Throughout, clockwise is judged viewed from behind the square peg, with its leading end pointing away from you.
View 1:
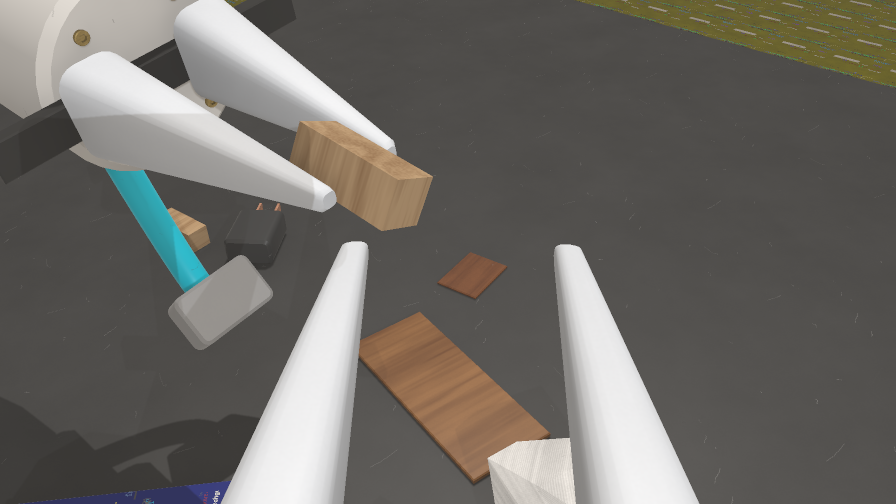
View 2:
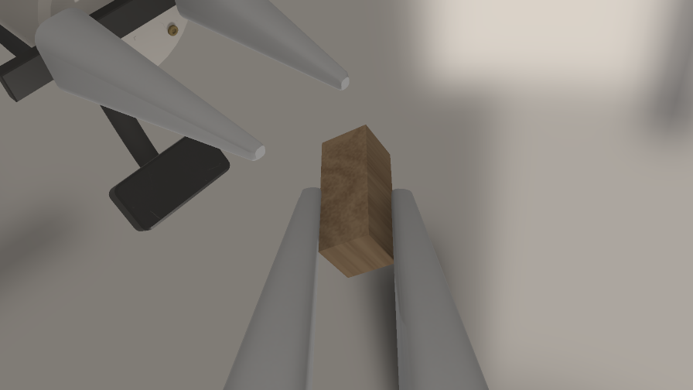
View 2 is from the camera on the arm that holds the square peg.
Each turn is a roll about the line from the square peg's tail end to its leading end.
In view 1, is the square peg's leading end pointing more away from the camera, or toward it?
Toward
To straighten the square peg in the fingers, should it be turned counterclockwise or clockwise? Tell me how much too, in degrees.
Clockwise, 31°
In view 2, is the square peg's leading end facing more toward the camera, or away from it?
Away
